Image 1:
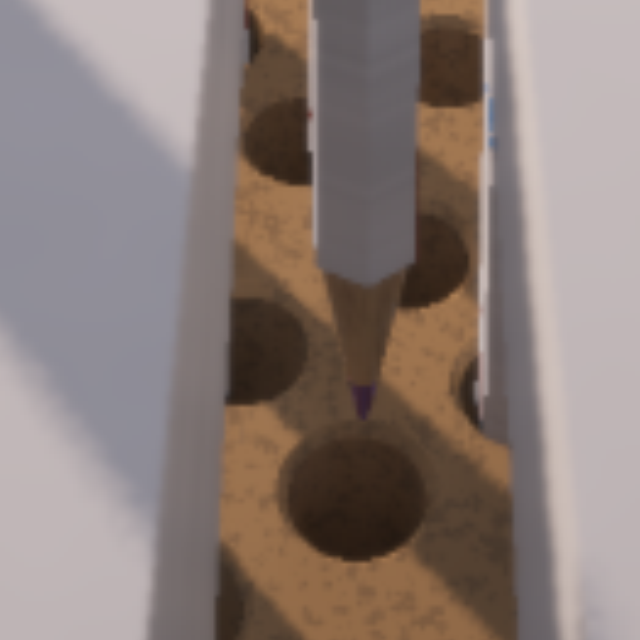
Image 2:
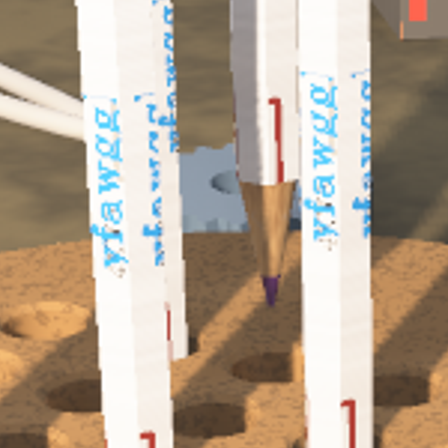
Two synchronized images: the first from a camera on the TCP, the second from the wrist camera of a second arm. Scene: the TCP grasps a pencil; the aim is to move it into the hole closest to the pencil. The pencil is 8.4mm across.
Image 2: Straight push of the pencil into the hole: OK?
Yes. It's lined up and straight, so push it straight in.
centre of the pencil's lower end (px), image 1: [363, 414]
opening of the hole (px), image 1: [356, 489]
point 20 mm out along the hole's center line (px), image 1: [356, 286]
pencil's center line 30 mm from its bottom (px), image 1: [364, 93]
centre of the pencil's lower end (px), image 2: [271, 305]
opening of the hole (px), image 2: [274, 363]
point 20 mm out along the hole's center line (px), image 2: [270, 209]
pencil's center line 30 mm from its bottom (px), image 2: [264, 64]
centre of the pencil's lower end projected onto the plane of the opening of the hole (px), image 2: [272, 362]
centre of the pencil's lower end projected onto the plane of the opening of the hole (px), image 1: [363, 489]
